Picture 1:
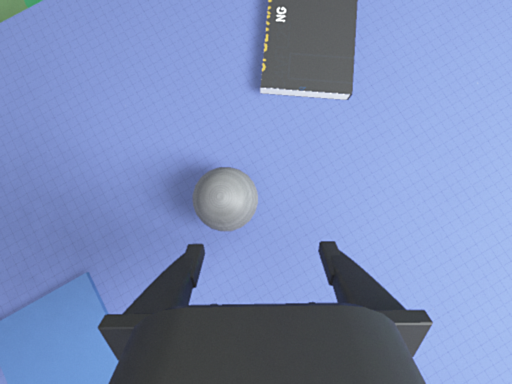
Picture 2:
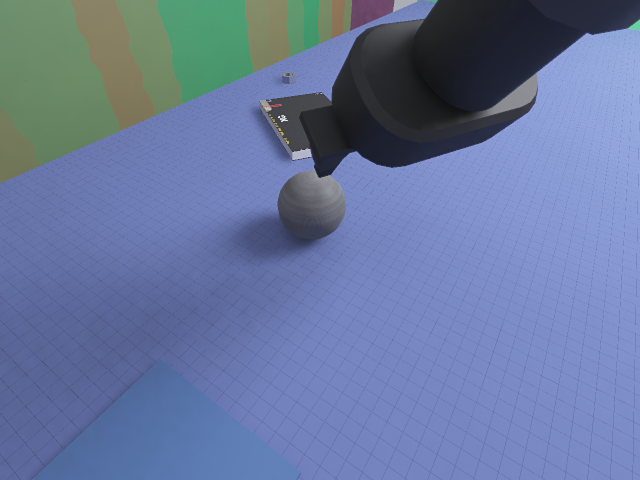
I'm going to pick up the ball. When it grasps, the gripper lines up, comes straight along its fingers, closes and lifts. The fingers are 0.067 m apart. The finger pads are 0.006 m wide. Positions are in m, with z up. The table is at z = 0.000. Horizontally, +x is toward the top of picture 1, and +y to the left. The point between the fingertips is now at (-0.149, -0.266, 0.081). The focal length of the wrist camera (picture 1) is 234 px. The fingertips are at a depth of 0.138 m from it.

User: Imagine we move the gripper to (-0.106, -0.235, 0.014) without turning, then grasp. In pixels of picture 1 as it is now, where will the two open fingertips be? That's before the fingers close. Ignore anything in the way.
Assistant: (189, 188) and (264, 186)

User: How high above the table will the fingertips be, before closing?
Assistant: 0.014 m

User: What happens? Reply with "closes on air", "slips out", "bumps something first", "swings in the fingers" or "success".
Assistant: success
